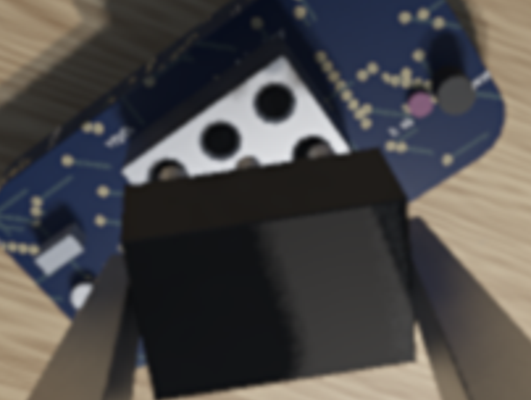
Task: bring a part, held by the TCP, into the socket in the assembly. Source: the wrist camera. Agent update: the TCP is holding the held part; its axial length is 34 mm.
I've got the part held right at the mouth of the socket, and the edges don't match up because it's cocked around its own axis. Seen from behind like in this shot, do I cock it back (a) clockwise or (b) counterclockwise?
b
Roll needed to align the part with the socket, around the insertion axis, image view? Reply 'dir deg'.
ccw 28
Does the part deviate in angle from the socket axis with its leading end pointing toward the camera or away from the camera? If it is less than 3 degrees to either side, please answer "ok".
ok
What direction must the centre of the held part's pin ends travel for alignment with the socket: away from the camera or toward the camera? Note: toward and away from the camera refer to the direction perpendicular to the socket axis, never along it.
away
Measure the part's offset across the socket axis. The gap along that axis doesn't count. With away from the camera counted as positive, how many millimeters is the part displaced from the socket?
-2.5 mm
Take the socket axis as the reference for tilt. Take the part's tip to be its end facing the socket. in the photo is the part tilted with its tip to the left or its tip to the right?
left
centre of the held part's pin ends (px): [253, 203]
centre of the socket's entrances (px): [239, 166]
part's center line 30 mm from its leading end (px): [272, 290]
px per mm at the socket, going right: 5.4
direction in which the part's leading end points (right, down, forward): [-0.09, -0.49, 0.87]
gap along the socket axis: 23.2 mm
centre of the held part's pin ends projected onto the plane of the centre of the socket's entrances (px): [249, 152]
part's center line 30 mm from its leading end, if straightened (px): [259, 291]
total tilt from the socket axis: 3 degrees
